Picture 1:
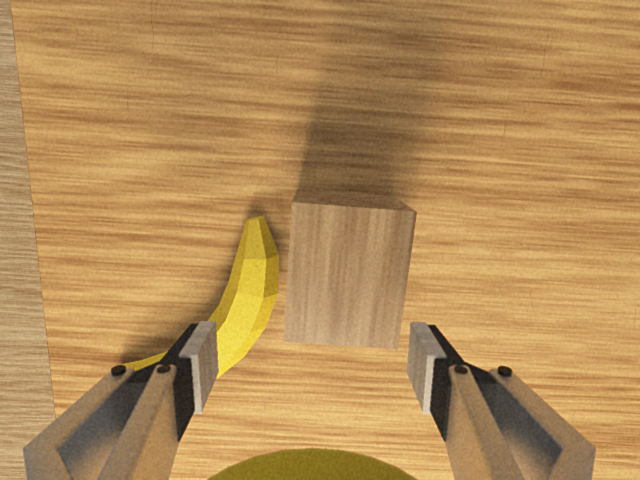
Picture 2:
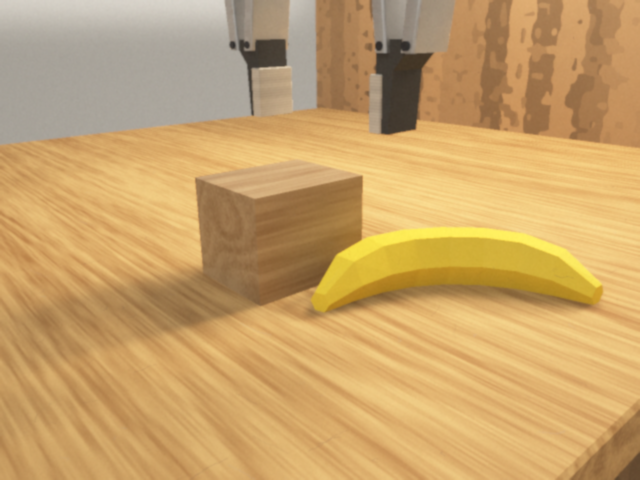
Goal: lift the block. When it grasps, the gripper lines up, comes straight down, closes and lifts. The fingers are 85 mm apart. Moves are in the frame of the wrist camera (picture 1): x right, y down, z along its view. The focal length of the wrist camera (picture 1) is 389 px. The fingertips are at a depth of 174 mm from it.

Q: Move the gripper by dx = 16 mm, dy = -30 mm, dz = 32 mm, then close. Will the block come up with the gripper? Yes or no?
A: Yes
